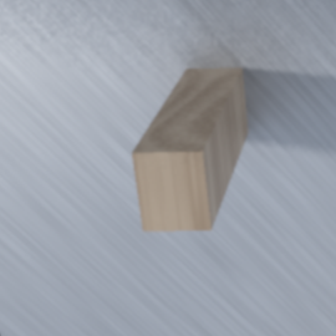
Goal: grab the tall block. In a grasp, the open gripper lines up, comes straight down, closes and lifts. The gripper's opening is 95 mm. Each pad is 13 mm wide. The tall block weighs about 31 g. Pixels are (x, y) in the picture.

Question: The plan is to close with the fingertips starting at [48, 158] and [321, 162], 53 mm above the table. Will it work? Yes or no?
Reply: Yes
